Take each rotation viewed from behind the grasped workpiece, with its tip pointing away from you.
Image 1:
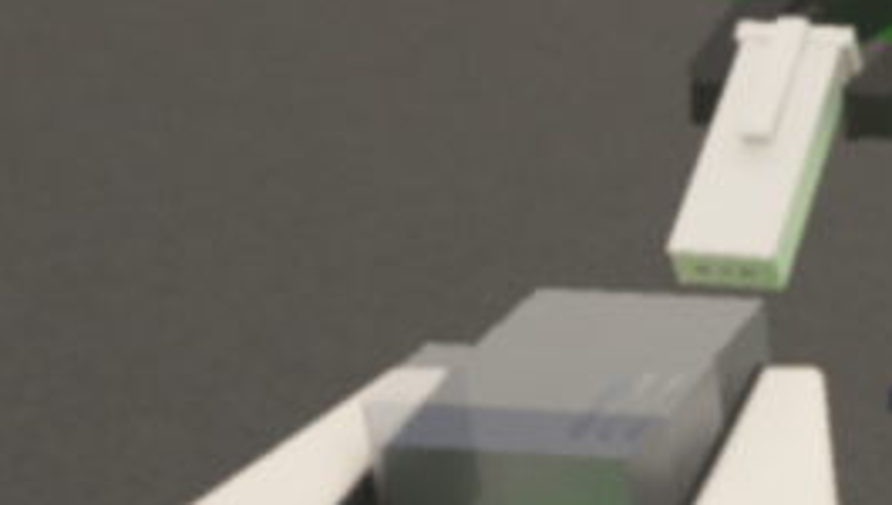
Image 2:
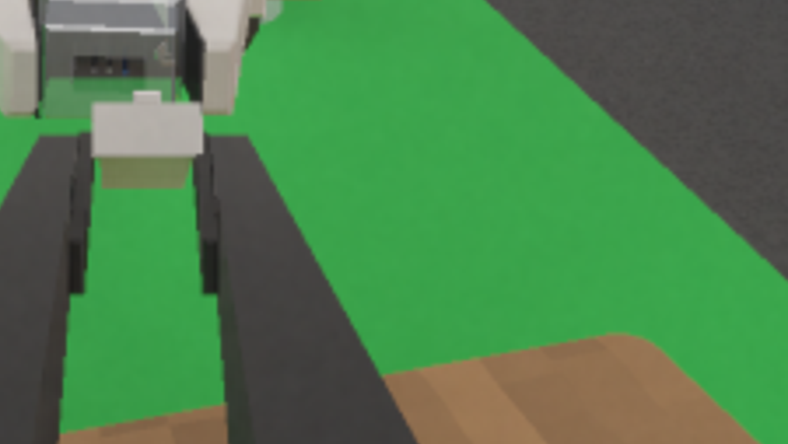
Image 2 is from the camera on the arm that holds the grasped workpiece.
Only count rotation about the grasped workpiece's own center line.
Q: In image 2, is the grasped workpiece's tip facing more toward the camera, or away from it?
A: away
